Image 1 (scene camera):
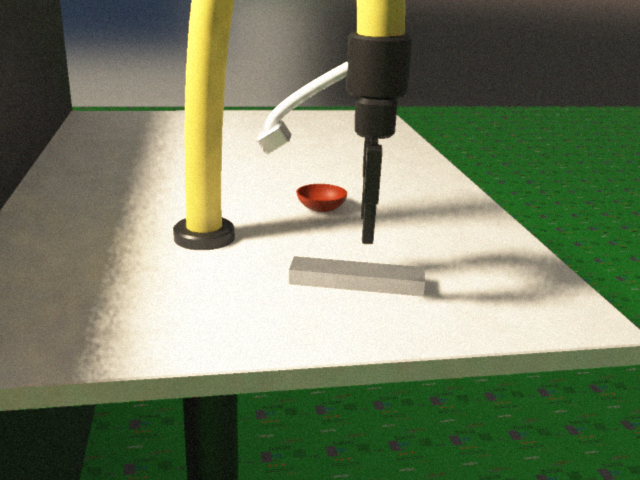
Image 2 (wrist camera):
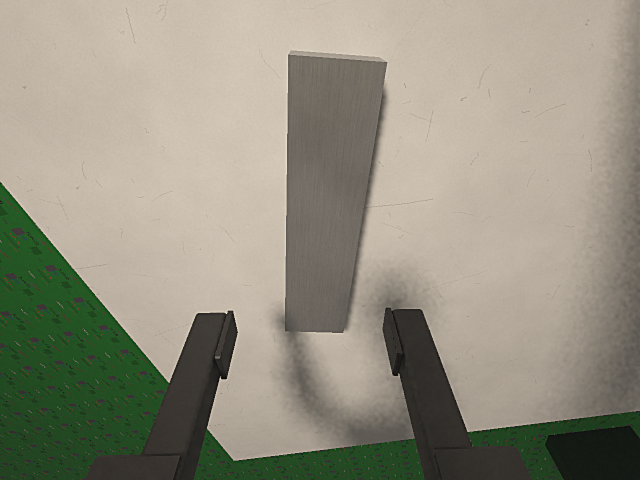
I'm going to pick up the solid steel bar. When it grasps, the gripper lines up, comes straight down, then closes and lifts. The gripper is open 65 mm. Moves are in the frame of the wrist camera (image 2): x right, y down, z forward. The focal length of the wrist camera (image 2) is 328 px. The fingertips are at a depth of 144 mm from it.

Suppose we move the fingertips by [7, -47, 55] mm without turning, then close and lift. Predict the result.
It's held firmly, and lifts cleanly.
